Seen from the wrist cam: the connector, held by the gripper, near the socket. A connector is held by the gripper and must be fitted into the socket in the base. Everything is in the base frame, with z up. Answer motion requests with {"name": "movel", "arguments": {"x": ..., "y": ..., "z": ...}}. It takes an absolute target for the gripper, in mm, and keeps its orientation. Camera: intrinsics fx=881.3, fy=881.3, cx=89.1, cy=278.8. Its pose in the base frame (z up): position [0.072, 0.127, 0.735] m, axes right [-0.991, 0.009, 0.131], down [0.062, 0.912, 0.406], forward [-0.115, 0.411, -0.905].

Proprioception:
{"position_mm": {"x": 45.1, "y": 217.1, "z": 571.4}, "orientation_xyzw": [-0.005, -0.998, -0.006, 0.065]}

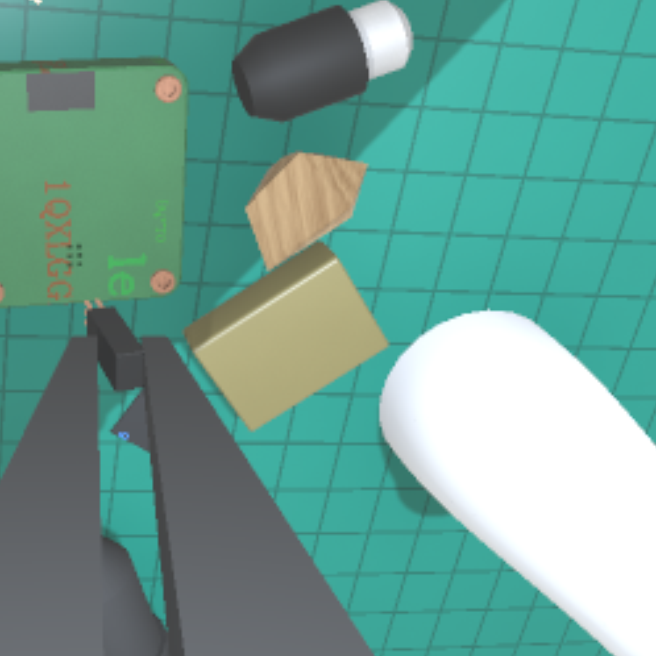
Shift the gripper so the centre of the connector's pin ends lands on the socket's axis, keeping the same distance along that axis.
{"name": "movel", "arguments": {"x": 45.0, "y": 217.7, "z": 571.4}}
